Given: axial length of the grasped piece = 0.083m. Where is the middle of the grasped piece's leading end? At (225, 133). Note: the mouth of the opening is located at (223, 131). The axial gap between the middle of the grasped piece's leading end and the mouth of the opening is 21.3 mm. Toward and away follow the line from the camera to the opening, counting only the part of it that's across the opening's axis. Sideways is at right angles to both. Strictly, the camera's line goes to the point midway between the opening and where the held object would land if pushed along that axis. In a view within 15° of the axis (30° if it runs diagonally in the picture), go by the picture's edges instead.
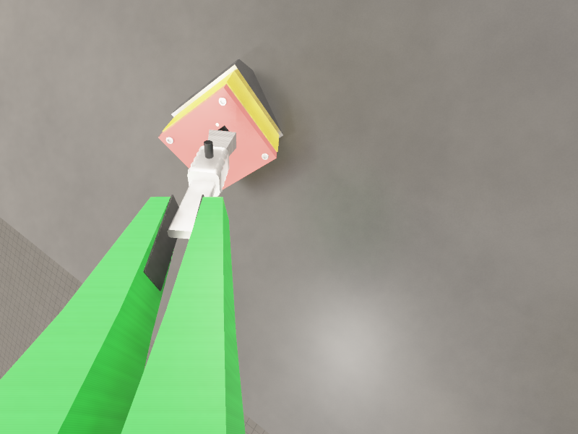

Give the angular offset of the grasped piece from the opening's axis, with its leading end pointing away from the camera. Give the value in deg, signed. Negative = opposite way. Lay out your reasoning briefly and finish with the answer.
Leading end at (225, 133)
50 mm back along its center line: (205, 181)
If it were straight, that would be at (204, 182)
The difference has a component of 0.7 px towards the camera
At about 1.85 px/mm, that's 0.7 / 1.85 = 0.4 mm
Its tail end leans asin(0.4 / 50) = 0° that way
Final answer: 0
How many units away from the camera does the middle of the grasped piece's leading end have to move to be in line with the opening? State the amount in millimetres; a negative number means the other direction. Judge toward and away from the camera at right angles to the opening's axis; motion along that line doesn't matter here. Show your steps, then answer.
Leading end at (225, 133), opening at (223, 131)
Gap along the axis ≈ 21.3 mm
Pushed straight in, it lands at (231, 119)
Its miss has a component of 14.6 px towards the camera
Scale that way ≈ 1.45 px/mm
Offset = 14.6 / 1.45 = 10.1 mm
Final answer: 10.1
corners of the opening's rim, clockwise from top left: (216, 130), (224, 125), (229, 131), (221, 136)
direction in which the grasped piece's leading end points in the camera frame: [0.00, -0.65, 0.76]
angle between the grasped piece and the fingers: 11°
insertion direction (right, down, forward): [0.01, -0.65, 0.76]
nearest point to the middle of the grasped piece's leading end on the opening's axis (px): (216, 146)
